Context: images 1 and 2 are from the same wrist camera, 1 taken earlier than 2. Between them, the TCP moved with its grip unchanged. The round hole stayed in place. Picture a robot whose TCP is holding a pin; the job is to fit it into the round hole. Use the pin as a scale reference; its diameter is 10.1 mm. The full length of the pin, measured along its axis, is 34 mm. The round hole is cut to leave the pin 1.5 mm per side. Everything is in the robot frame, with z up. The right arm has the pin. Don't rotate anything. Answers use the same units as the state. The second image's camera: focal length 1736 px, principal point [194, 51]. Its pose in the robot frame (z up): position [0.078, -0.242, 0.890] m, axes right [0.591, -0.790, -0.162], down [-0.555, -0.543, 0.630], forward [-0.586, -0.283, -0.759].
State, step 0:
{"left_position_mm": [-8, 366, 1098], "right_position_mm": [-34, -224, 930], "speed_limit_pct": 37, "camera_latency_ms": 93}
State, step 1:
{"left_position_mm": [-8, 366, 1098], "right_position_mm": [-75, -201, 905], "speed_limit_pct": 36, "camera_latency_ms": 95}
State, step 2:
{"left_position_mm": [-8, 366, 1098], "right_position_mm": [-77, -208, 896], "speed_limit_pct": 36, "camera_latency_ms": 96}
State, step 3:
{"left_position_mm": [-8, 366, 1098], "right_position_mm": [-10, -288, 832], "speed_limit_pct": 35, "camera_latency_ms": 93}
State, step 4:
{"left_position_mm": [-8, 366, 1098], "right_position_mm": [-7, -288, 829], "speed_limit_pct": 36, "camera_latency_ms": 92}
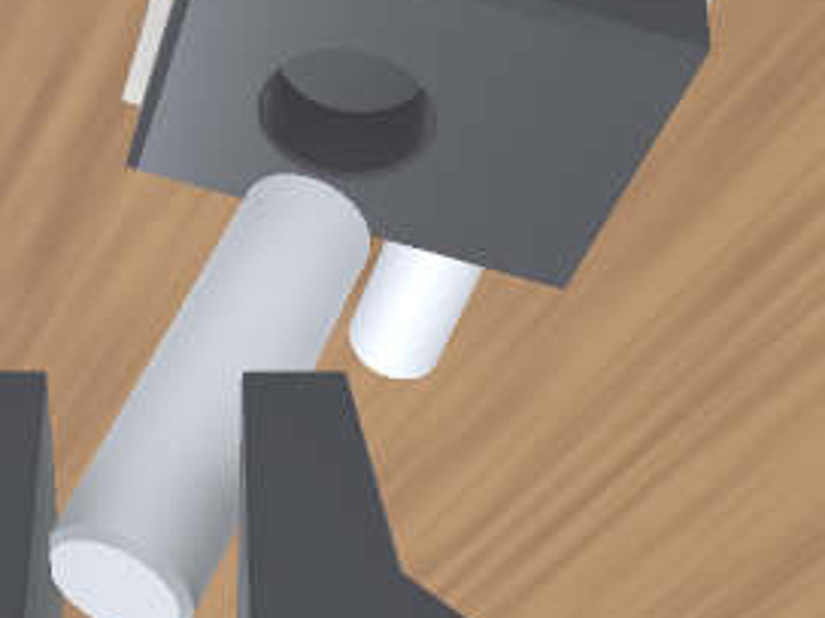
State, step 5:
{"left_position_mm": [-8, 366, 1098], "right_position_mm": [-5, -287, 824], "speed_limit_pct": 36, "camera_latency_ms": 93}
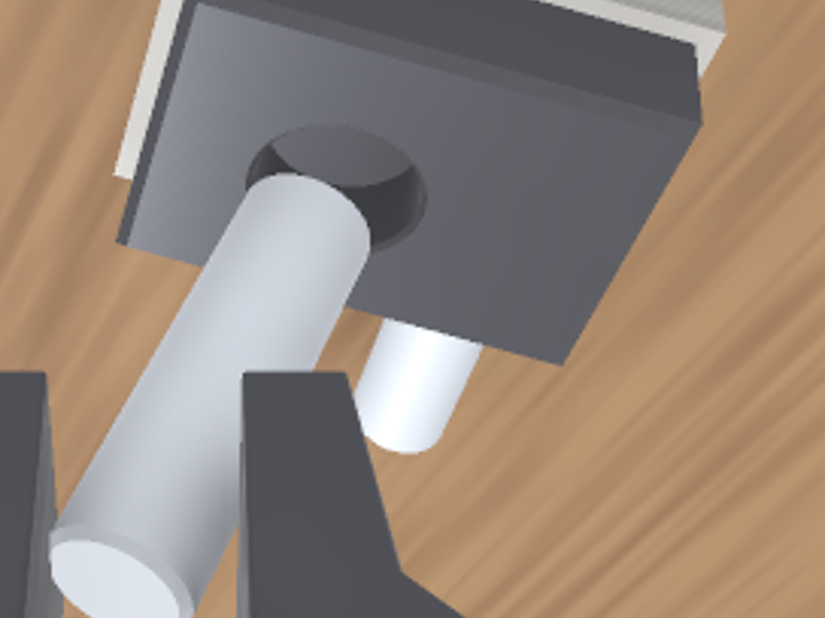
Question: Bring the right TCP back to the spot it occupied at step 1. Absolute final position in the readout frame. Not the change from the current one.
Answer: [-75, -201, 905]

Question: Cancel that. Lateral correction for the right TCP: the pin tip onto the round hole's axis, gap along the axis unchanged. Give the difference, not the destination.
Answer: [0, -2, 0]

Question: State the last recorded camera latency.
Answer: 93 ms
